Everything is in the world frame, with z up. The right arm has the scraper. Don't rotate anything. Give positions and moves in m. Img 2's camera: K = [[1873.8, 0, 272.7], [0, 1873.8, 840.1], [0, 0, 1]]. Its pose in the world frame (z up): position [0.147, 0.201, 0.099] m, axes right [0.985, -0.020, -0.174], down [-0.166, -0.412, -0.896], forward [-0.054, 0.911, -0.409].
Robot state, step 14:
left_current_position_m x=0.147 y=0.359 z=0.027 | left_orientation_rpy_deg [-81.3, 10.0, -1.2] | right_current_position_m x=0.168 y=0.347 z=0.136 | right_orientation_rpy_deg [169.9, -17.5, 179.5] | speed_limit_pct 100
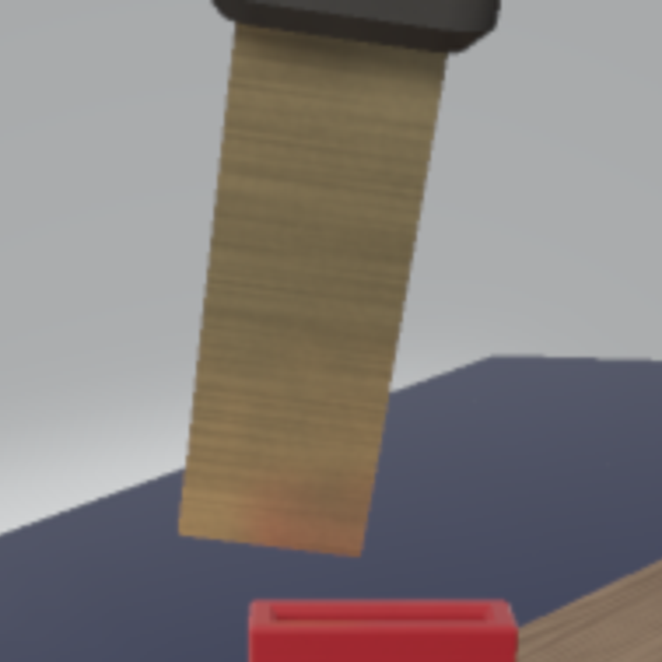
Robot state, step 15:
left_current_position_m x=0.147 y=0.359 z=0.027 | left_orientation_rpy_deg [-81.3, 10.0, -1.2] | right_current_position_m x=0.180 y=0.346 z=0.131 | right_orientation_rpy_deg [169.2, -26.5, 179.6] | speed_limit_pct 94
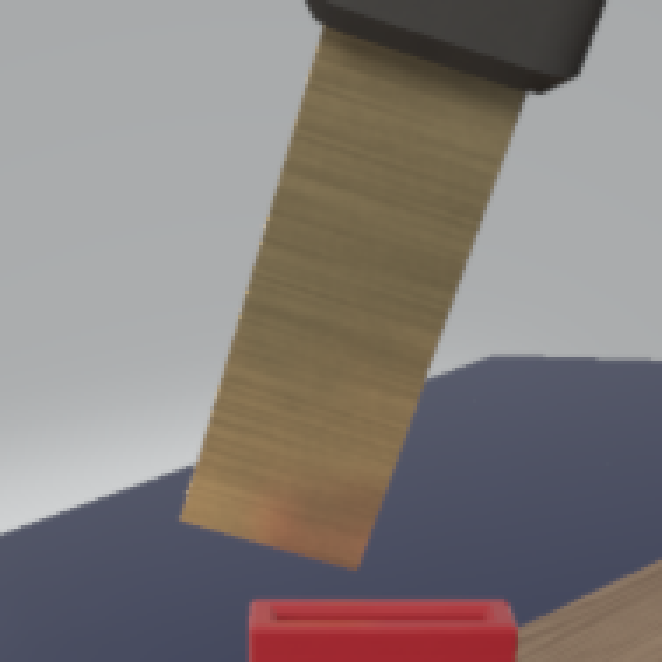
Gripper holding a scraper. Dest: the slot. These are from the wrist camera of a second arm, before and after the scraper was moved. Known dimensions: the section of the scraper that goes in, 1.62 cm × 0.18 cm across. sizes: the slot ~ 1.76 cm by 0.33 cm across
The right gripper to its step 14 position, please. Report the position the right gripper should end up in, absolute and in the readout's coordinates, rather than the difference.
x=0.168 y=0.347 z=0.136
